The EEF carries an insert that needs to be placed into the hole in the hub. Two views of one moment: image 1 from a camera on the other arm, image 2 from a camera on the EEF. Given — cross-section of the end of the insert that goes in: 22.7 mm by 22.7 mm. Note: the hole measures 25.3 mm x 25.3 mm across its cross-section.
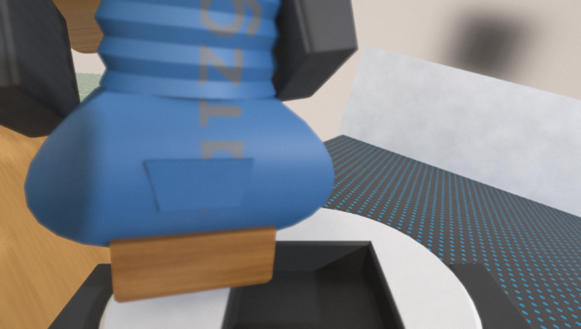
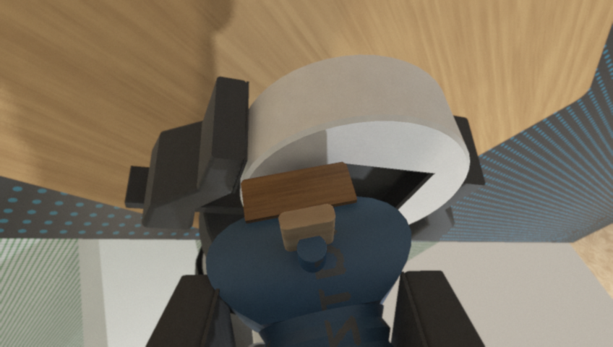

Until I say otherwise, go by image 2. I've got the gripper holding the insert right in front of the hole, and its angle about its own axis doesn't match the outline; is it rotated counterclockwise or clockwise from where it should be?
It's rotated 19° counterclockwise from where it should be.
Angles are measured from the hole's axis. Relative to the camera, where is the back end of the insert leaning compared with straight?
Away from the camera
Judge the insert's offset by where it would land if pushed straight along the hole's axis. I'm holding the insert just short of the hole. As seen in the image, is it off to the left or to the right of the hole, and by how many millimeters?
To the left, 17.1 mm
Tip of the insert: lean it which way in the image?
Right
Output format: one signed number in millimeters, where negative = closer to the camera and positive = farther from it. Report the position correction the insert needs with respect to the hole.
12.3
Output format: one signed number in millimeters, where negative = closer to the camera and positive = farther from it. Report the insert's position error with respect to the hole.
-12.3
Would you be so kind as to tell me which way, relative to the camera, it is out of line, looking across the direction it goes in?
Toward the camera
